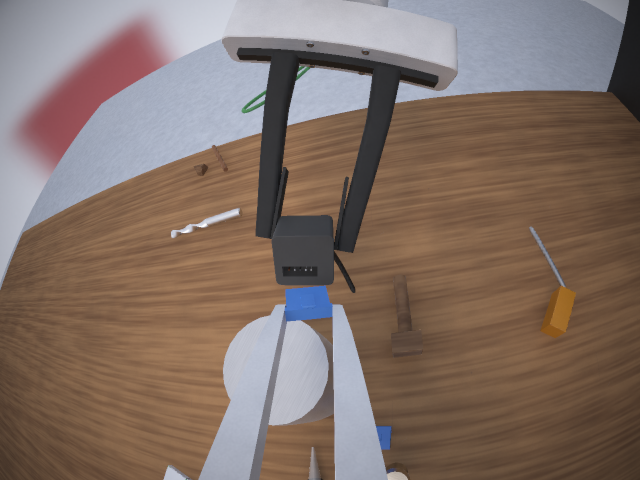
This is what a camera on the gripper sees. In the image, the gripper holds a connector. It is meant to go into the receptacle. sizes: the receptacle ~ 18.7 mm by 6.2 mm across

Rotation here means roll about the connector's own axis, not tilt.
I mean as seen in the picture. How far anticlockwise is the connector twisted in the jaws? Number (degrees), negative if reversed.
0
